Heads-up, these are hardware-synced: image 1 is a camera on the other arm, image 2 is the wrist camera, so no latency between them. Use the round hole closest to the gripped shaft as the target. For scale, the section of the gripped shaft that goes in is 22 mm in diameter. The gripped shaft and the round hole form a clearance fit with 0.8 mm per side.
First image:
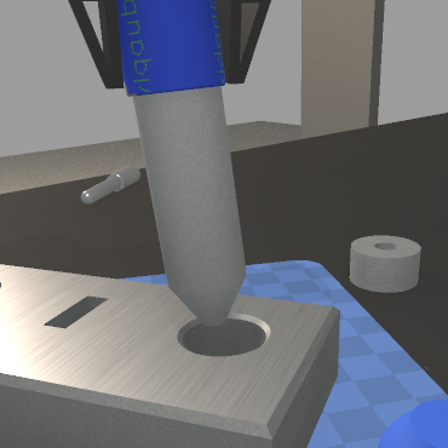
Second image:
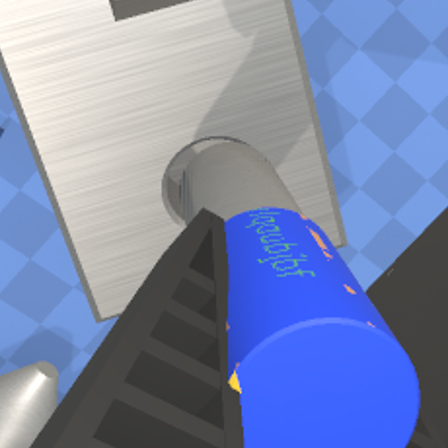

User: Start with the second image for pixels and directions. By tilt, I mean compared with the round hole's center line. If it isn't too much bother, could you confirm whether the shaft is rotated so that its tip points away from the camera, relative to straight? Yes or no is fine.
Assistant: Yes

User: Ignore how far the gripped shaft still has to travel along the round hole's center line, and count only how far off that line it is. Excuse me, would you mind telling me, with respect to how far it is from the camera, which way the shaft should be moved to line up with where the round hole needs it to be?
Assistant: Farther from the camera

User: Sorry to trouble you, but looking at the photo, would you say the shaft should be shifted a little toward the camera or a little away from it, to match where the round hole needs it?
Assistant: away

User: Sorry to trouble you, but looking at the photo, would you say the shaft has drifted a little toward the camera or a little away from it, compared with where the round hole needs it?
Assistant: toward

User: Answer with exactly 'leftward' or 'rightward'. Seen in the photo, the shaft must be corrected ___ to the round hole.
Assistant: leftward
